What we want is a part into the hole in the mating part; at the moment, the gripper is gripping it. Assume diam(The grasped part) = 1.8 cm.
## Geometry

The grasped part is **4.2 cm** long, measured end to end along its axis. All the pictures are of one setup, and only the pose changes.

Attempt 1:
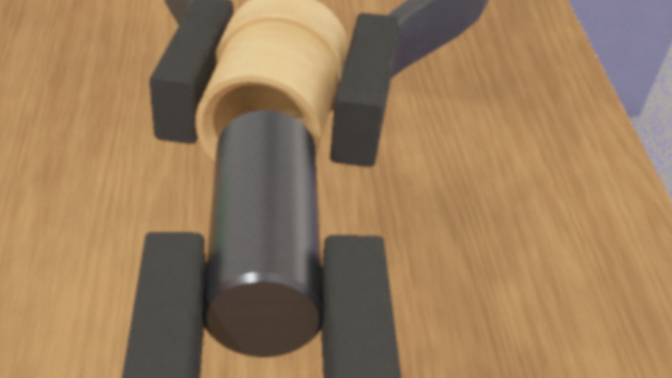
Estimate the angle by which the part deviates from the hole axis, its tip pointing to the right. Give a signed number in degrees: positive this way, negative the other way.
-10
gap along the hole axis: 8.4 mm

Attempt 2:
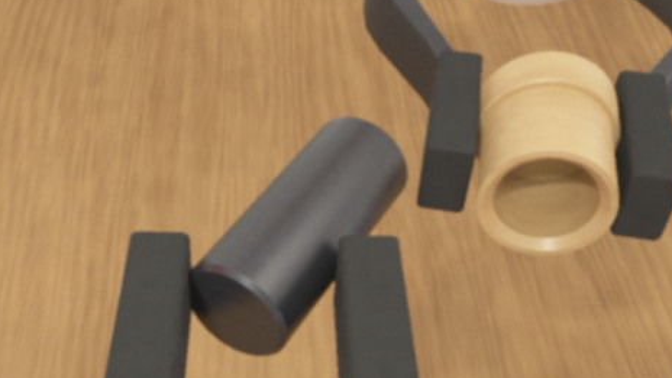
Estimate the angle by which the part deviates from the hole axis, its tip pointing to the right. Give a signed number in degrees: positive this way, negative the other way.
20
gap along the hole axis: 4.4 mm
